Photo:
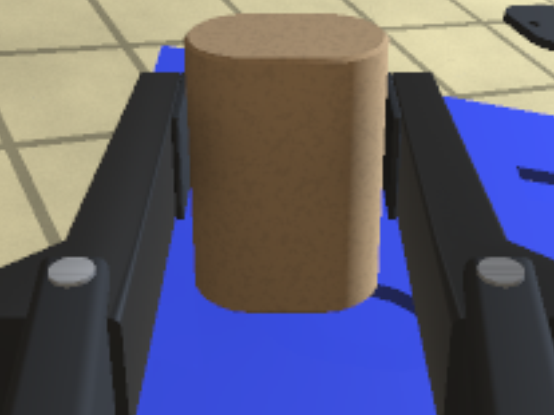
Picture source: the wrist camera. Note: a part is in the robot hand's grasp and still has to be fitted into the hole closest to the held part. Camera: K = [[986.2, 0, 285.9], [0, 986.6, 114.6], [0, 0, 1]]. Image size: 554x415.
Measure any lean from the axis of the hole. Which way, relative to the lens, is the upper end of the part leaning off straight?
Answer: Away from the lens
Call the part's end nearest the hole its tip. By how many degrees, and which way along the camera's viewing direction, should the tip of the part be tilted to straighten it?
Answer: 3° away from the camera
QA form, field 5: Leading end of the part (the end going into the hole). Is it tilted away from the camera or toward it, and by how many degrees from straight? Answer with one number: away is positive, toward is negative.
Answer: -3°
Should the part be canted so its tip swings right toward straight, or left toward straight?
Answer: Left
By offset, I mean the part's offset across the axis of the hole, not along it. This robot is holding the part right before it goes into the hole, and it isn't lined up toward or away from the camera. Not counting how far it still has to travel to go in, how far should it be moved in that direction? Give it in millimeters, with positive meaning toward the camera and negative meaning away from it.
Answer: +2.1 mm
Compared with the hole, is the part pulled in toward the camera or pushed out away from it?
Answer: Pushed out
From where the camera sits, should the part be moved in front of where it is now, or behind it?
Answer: in front
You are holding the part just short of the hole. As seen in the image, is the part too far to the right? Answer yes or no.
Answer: No
